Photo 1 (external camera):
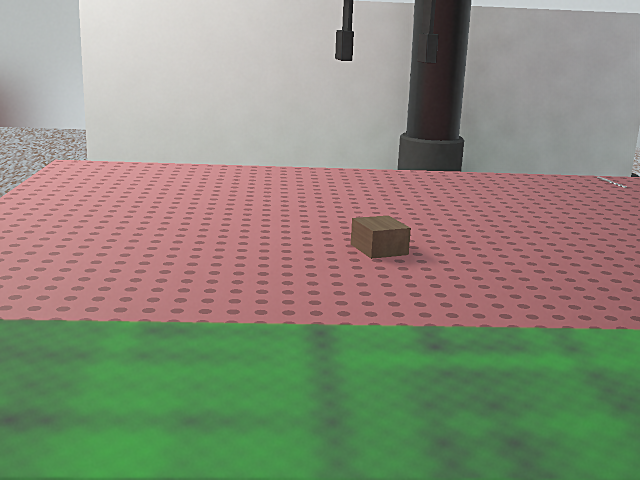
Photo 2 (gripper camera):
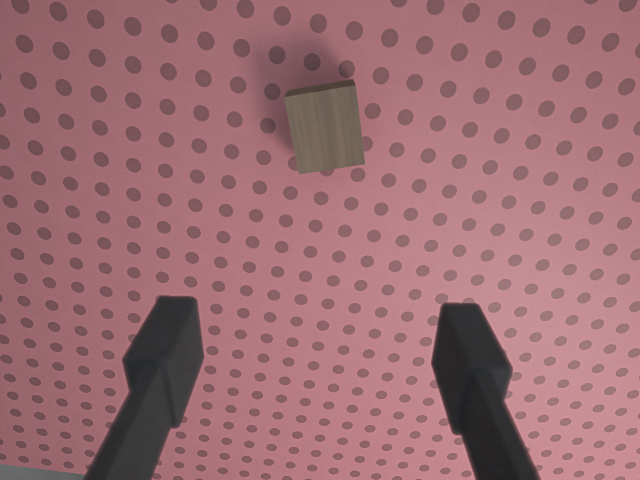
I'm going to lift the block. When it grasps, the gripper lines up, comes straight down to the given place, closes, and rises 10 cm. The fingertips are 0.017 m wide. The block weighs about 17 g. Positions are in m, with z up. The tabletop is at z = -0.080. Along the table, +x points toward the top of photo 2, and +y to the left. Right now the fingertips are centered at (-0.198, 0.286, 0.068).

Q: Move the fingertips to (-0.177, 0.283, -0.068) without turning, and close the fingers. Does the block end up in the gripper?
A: Yes.

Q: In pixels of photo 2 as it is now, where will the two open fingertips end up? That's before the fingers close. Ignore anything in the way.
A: (269, 124) and (385, 127)

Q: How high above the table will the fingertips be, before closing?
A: 0.012 m
